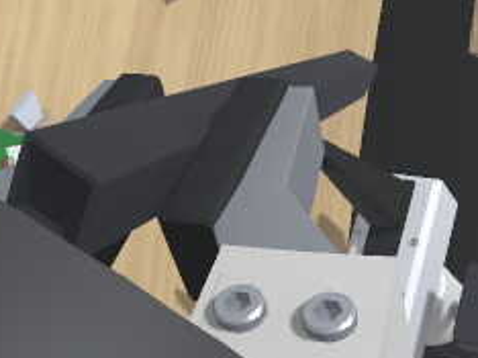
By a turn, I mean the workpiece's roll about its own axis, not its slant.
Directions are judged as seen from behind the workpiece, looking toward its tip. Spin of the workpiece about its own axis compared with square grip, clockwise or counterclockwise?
Clockwise

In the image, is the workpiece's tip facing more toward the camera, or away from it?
Away

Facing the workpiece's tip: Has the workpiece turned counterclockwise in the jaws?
Yes
